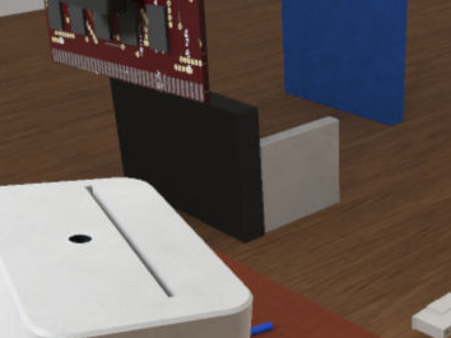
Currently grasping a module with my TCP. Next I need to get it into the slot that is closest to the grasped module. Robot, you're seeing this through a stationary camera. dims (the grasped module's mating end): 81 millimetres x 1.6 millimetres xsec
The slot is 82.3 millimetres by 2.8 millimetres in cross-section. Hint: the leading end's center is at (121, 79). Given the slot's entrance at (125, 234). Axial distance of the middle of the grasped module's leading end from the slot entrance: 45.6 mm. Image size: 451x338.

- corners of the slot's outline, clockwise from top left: (84, 186), (93, 186), (178, 294), (167, 296)
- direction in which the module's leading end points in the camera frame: [0.01, 0.91, 0.42]
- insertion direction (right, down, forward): [-0.10, 0.88, 0.46]
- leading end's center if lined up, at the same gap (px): (124, 77)
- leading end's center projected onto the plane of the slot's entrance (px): (123, 238)
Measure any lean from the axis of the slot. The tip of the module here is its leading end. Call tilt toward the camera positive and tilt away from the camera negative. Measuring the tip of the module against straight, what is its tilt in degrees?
+4°
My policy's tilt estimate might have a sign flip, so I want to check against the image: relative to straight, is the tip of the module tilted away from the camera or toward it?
The tip is tilted toward the camera.
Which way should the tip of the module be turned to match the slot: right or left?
Left
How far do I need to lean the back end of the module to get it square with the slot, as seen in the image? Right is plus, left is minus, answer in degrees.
5°
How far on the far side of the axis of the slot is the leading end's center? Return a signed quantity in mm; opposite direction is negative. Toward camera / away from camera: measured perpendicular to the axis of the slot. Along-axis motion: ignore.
-2.8
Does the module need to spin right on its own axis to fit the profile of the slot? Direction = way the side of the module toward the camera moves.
no
